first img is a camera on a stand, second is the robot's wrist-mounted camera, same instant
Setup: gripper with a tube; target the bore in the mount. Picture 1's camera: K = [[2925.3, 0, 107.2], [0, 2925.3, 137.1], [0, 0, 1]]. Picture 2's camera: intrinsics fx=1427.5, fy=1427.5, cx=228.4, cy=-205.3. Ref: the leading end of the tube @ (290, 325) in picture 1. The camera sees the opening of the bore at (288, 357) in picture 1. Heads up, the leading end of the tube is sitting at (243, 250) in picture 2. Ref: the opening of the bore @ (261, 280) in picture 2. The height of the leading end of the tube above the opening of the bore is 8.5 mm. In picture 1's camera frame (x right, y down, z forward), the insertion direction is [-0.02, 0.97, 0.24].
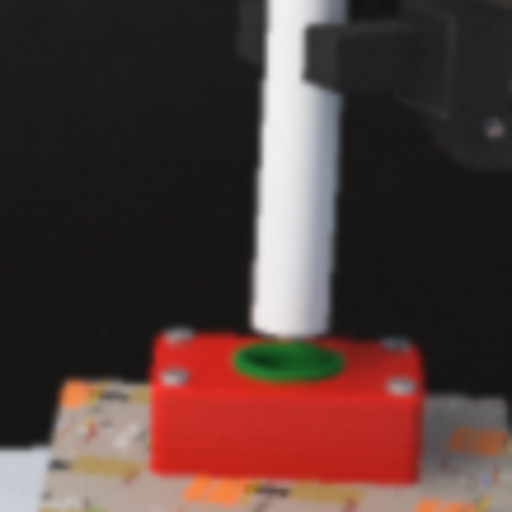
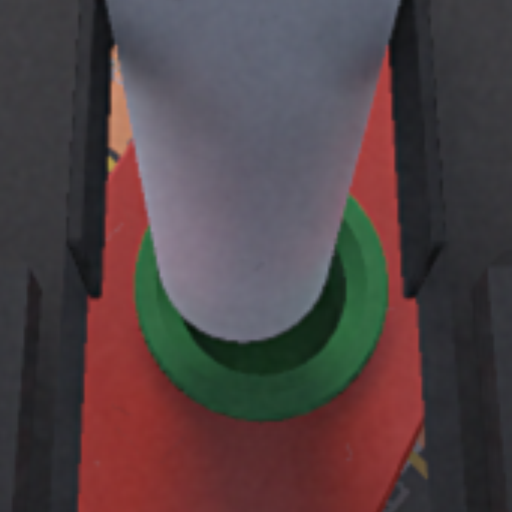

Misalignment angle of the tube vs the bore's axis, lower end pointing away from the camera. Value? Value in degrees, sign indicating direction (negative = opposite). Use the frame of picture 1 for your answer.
-1
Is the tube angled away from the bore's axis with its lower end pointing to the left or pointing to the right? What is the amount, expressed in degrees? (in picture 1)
1 degree left
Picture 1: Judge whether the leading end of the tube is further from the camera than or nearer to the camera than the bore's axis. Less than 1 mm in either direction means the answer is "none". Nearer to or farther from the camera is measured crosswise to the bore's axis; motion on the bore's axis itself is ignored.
Nearer
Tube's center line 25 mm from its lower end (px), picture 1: (296, 221)
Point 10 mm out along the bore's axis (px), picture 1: (289, 316)
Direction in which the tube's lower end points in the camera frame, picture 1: [-0.04, 0.97, 0.23]
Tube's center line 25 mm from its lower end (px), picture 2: (245, 180)
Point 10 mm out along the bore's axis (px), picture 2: (262, 256)
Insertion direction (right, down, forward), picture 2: [0.01, 0.53, 0.85]
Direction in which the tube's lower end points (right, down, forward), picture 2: [0.00, 0.51, 0.86]
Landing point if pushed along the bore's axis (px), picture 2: (243, 271)
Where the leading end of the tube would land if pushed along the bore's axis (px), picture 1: (288, 359)
